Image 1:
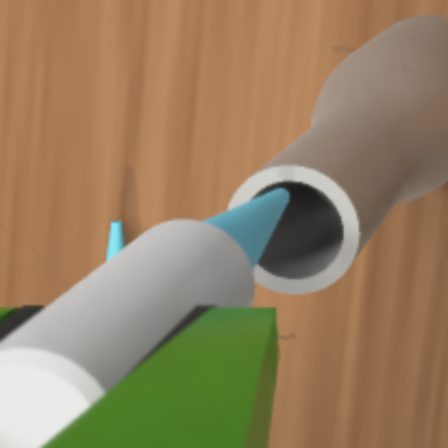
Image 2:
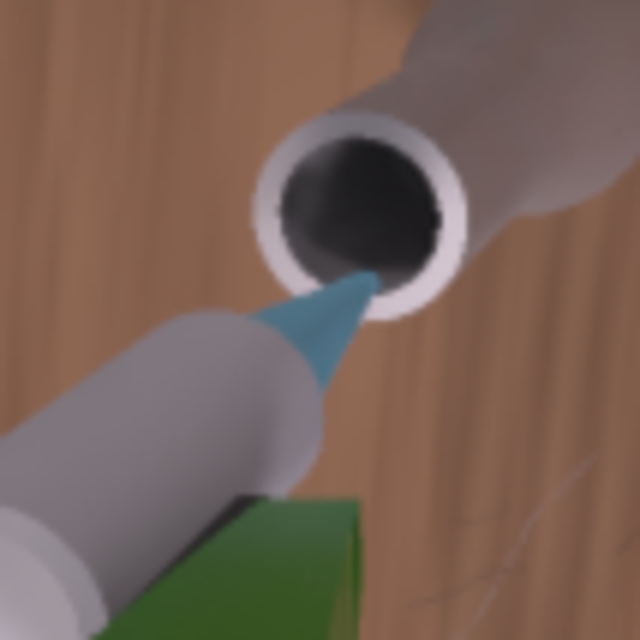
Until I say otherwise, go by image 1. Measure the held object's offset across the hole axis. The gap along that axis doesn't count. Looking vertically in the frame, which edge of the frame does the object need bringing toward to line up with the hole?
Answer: The bottom edge
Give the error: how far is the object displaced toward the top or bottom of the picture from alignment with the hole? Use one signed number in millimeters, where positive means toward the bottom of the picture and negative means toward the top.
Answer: -4.9 mm
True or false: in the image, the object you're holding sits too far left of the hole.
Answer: True
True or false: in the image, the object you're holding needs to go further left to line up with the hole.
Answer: False
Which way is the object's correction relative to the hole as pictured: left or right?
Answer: Right
